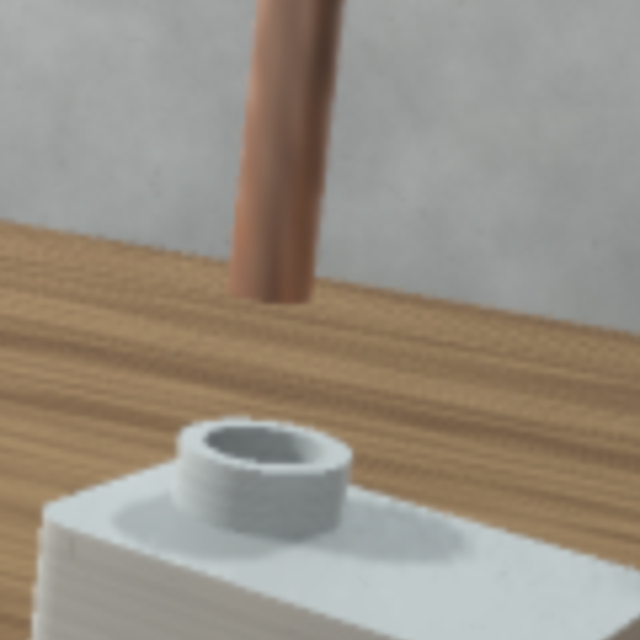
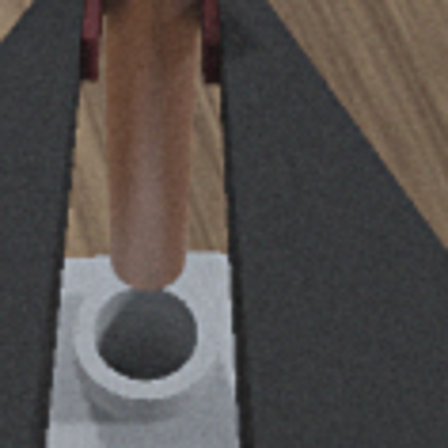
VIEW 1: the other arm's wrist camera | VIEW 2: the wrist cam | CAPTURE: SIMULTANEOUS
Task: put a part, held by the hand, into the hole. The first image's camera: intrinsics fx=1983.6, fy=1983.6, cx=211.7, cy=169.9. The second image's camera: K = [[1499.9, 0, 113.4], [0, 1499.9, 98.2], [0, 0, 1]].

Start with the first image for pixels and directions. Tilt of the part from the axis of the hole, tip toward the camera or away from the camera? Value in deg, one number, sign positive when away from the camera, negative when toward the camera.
0

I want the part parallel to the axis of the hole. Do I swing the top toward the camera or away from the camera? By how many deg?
0°

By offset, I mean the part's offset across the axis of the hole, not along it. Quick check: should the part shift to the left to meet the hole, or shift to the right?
It should shift to the right.

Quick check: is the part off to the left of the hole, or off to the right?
It's off to the left.

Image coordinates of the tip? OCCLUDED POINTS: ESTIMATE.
[269, 294]

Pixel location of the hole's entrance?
[265, 445]

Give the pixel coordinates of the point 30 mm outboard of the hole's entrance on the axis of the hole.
[291, 215]

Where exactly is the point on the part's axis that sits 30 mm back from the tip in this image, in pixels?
[294, 60]

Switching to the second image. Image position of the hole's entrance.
[145, 332]

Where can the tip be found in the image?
[148, 257]

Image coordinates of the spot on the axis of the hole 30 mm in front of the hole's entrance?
[147, 231]

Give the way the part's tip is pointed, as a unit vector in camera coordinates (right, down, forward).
[0.01, 0.59, 0.81]

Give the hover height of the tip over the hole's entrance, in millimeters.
19.4 mm

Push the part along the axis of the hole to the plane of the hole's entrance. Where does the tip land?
[146, 320]

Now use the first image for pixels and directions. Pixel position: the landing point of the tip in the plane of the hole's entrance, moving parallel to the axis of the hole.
[253, 440]

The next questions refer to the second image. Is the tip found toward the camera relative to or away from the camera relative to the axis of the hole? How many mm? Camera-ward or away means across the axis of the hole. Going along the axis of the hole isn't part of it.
Away, 2.1 mm

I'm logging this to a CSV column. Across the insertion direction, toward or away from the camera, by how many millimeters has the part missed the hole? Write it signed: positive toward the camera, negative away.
-2.1
